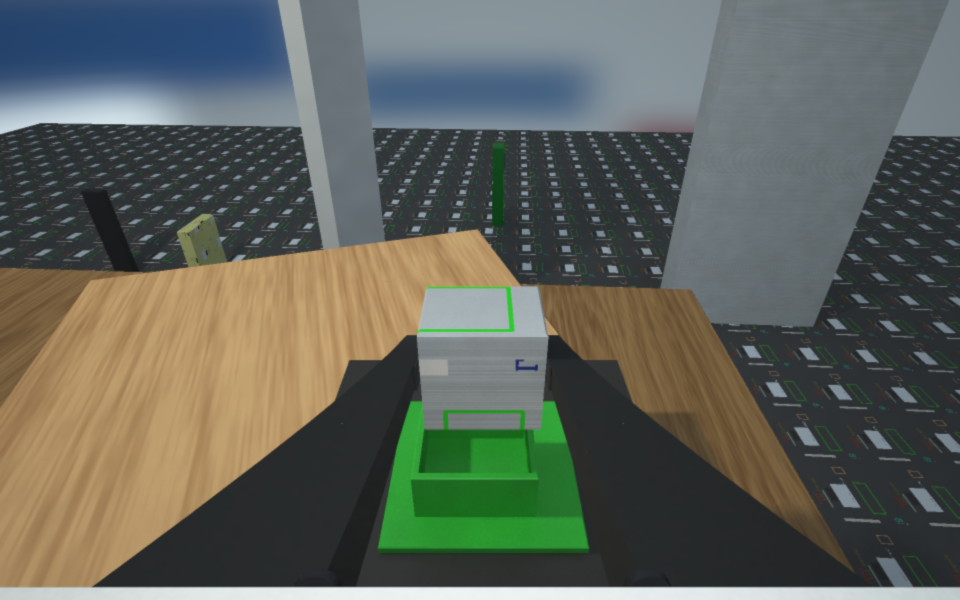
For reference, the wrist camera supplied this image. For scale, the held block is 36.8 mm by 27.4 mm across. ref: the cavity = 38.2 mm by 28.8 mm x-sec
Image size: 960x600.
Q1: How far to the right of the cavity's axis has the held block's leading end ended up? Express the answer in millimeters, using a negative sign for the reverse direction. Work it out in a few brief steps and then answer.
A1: Leading end at (482, 400), cavity at (475, 440)
Gap along the axis ≈ 19.5 mm
Pushed straight in, it lands at (482, 440)
Its miss has a component of 7.2 px right
Scale that way ≈ 2.76 px/mm
Offset = 7.2 / 2.76 = 2.6 mm
=> 2.6
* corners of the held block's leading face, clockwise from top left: (433, 375), (531, 375), (538, 429), (427, 429)
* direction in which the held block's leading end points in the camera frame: [0.00, 0.86, 0.52]
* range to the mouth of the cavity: 18.8 cm
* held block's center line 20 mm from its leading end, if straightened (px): (482, 354)
